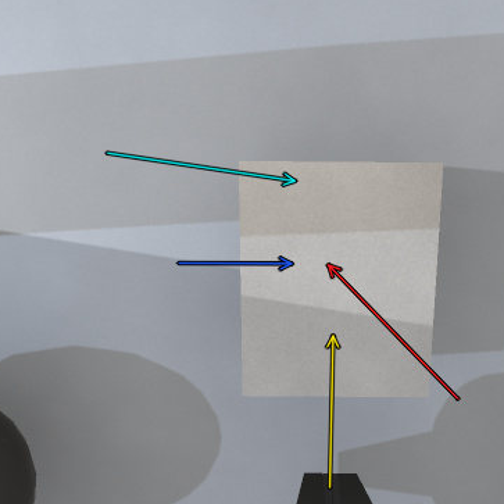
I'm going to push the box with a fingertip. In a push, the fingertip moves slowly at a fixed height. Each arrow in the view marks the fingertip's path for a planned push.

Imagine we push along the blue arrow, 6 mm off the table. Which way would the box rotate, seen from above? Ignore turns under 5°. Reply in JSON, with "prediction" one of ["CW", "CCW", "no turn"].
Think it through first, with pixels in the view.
The push goes from [178, 263] to [291, 263].
In the view, it goes mostly right.
The center of mass is at [334, 273]. Projected to the push's height, it's at [332, 267].
The push's line passes through the center of mass.
Pushing right, through the center of mass, slides it with almost no turn.
Answer: {"prediction": "no turn"}
